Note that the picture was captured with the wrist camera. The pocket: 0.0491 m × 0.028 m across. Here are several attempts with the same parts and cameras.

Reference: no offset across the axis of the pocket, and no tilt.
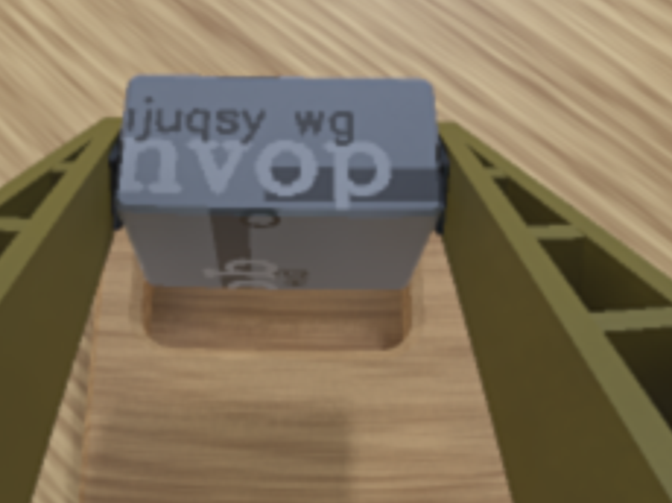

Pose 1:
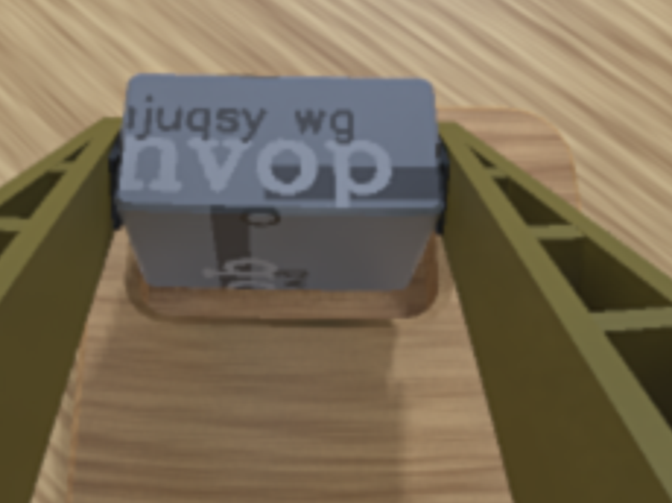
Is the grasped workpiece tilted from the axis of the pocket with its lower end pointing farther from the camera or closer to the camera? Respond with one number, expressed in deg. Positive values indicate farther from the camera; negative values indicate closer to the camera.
0

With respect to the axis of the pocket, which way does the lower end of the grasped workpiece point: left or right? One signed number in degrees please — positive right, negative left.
0

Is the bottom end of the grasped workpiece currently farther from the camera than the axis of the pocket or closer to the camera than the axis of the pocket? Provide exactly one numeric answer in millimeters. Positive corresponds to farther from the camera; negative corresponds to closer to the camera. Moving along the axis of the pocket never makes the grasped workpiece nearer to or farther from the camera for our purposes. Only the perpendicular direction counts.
-1.4

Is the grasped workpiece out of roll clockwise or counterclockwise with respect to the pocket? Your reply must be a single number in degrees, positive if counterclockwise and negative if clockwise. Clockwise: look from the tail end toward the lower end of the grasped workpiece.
0

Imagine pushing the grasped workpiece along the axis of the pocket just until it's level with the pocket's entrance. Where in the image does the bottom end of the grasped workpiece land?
(277, 240)

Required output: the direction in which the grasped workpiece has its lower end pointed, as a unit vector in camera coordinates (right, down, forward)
[0.01, 0.57, 0.82]
